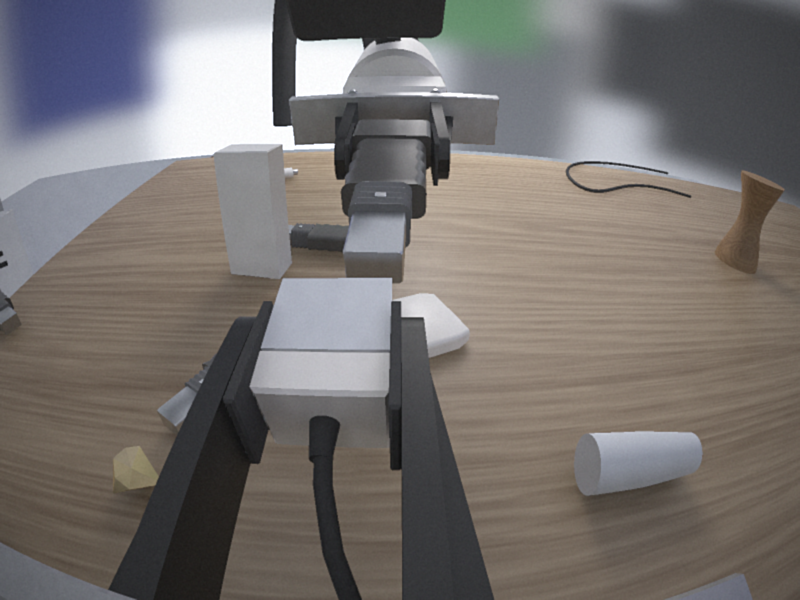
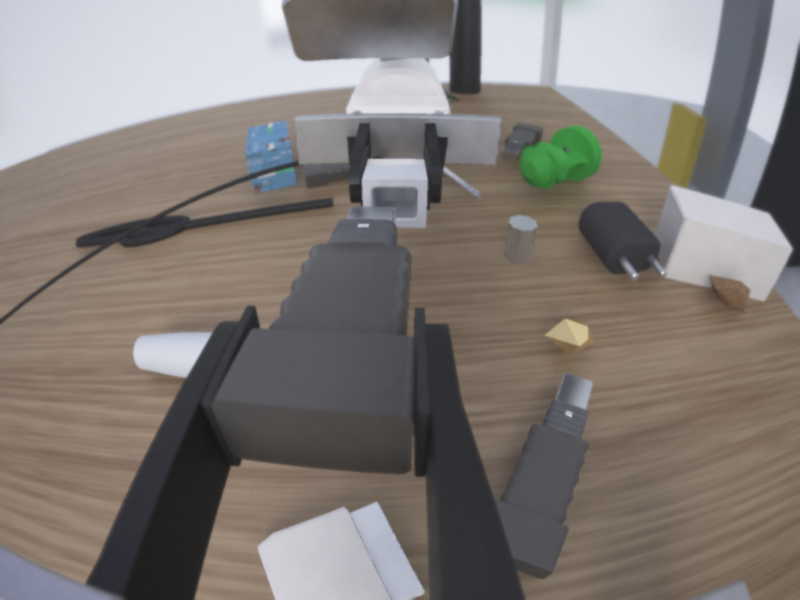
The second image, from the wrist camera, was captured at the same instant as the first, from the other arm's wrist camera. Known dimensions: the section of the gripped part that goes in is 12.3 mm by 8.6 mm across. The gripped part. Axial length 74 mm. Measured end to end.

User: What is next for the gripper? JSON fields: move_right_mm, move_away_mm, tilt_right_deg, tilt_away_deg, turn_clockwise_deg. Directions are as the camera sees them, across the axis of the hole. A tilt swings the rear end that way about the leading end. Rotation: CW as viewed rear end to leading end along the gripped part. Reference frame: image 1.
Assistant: {"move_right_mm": -5.4, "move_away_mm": 0.9, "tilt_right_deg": -2, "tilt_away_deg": 2, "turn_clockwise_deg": 0}
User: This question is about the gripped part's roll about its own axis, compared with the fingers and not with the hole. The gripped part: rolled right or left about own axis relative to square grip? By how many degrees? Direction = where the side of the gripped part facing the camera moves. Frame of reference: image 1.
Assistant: 0°
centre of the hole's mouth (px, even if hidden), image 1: (340, 311)
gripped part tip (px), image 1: (373, 267)
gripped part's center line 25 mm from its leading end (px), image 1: (382, 205)
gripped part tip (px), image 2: (373, 220)
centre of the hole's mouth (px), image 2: (394, 203)
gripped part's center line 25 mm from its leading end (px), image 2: (361, 262)
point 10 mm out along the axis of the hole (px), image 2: (394, 216)
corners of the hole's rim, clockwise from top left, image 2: (371, 188), (417, 188), (417, 219), (372, 218)
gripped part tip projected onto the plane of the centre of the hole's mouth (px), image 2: (376, 203)
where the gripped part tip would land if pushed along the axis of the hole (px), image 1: (370, 310)
